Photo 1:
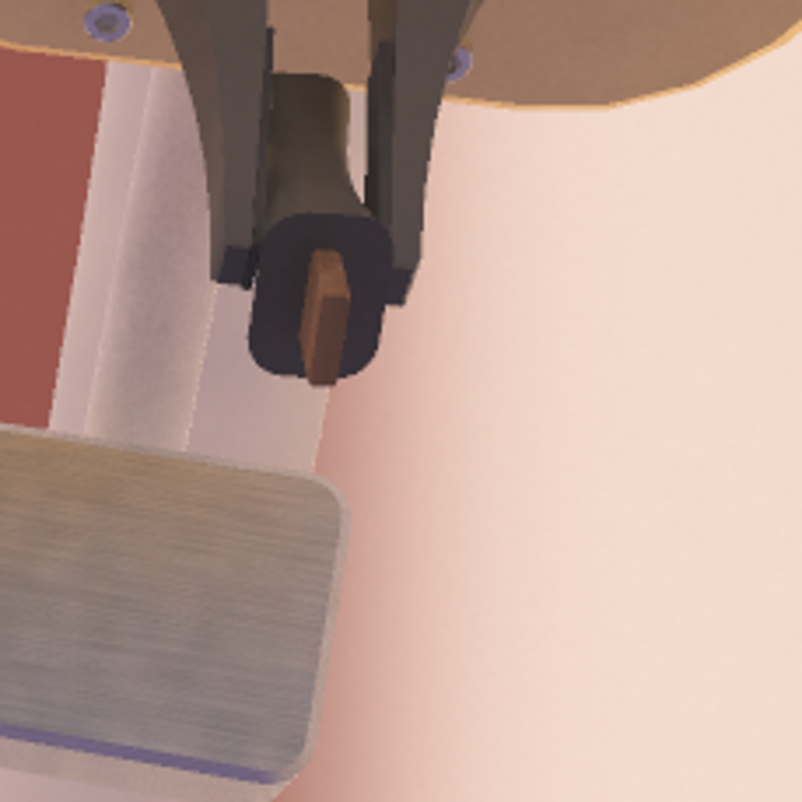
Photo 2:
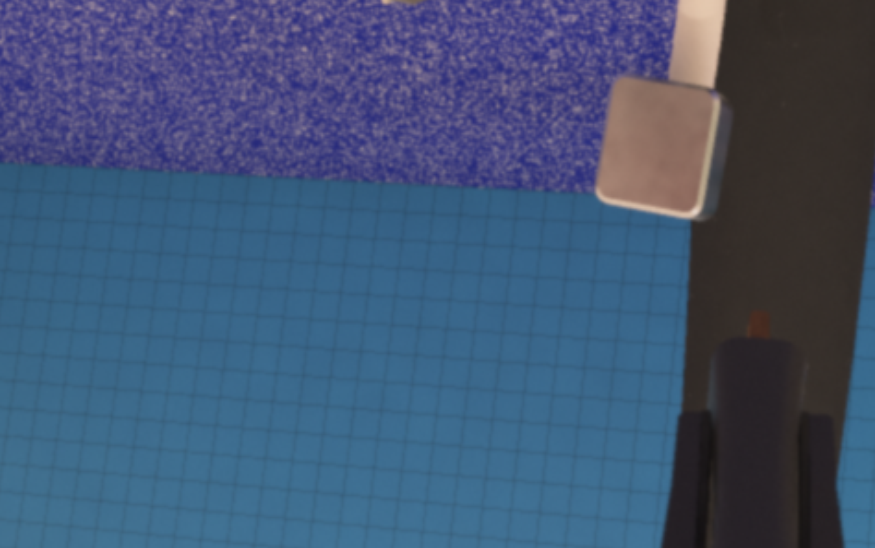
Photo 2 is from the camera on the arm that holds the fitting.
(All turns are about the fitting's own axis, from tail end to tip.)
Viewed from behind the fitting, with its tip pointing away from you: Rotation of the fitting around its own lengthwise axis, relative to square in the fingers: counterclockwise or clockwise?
clockwise
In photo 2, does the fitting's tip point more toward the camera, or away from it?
away
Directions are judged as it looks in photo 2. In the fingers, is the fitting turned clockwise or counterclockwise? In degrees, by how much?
clockwise, 4.5°
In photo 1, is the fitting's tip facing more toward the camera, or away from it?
toward
